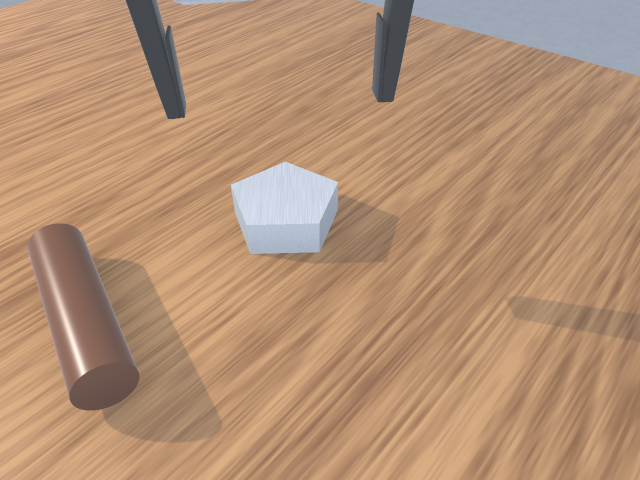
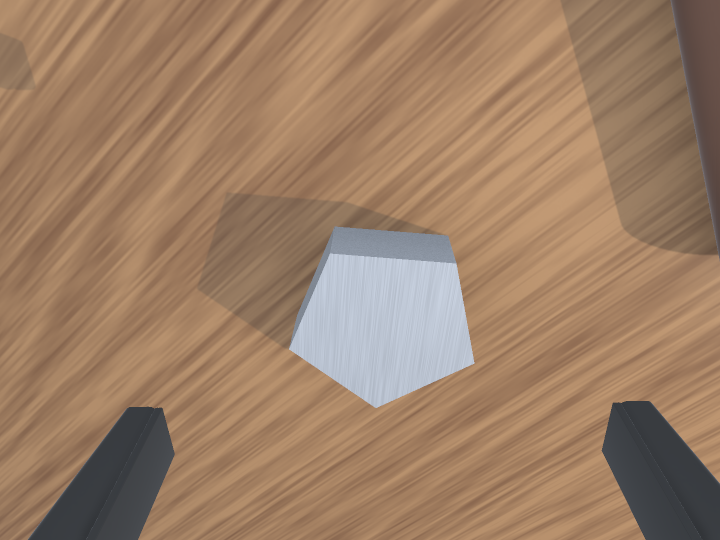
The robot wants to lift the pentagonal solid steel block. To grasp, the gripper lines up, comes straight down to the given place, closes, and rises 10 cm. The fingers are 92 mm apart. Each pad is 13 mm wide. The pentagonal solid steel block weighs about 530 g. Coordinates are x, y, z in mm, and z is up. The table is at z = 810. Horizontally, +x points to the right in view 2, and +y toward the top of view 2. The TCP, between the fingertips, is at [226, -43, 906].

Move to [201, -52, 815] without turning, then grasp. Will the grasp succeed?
No

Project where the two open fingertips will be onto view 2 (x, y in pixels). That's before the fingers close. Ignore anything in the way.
[189, 270] and [437, 265]

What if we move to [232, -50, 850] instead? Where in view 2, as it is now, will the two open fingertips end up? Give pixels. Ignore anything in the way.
[252, 317] and [550, 311]

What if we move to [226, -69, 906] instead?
[187, 511] and [582, 509]

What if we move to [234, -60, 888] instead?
[231, 427] and [593, 423]
